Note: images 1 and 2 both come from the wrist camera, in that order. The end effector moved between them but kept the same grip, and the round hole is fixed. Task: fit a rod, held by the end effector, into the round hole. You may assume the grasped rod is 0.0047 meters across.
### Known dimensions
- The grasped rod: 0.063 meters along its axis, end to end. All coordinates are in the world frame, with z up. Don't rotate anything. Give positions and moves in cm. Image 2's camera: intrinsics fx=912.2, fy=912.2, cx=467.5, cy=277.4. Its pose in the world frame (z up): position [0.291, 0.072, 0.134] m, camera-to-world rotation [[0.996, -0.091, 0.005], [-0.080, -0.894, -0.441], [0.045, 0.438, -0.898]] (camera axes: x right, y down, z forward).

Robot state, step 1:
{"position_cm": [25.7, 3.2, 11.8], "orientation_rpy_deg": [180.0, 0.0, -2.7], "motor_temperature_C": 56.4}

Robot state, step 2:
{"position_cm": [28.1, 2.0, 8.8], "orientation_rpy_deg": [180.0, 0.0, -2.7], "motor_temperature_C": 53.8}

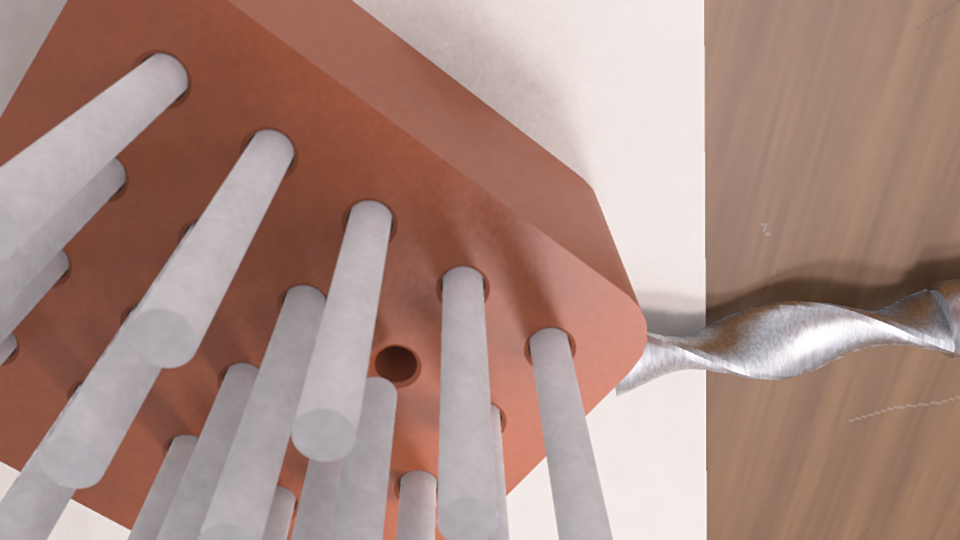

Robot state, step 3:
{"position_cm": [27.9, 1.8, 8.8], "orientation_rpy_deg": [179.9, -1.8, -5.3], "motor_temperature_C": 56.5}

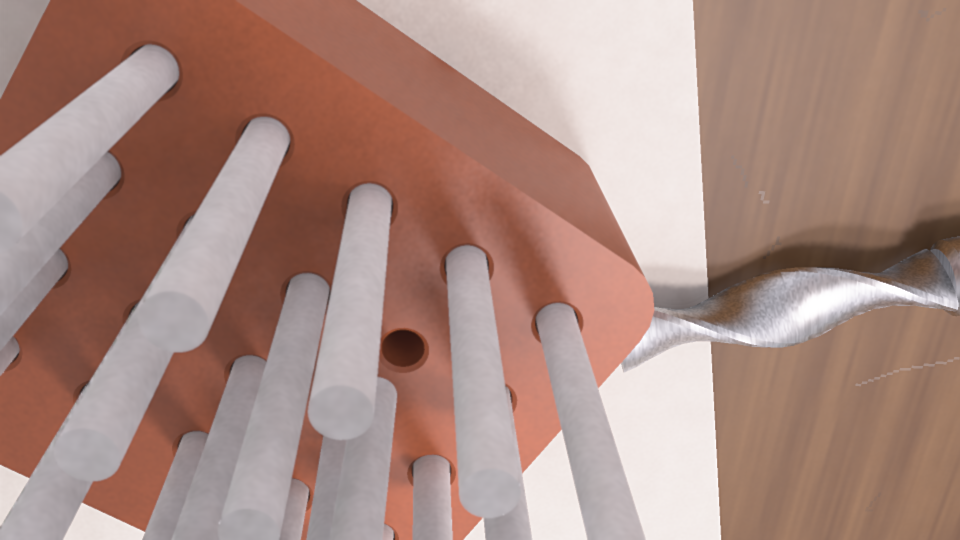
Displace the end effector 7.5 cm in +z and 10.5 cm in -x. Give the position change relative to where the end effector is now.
[-10.5, 0.0, 7.5]
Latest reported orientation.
[179.9, -1.8, -5.3]
